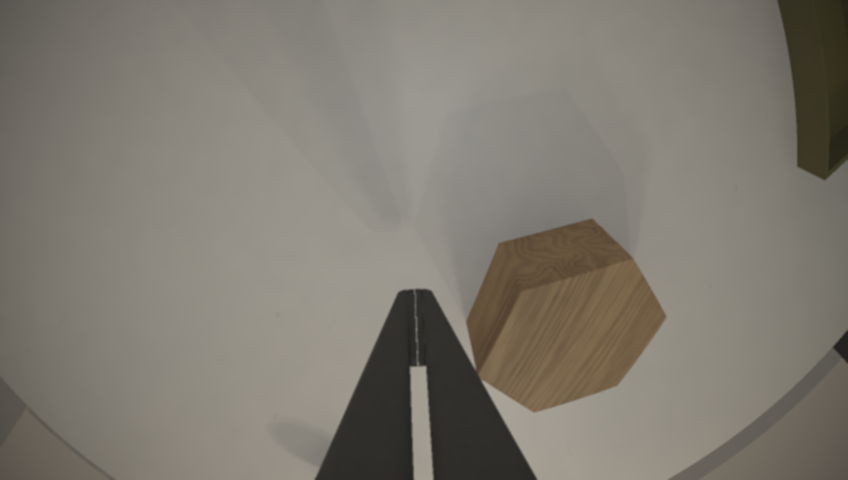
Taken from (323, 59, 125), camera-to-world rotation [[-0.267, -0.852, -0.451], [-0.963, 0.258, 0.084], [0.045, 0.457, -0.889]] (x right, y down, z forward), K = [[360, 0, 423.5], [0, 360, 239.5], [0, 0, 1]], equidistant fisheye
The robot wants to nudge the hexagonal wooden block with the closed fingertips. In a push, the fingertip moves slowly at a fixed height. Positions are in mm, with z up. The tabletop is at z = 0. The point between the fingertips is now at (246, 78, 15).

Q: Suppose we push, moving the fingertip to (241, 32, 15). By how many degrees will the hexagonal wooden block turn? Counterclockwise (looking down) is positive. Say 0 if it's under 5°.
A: -21

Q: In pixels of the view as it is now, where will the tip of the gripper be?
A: (535, 273)

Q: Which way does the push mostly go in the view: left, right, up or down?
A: right

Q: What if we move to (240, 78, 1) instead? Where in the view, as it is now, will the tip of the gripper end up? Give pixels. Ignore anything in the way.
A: (418, 285)
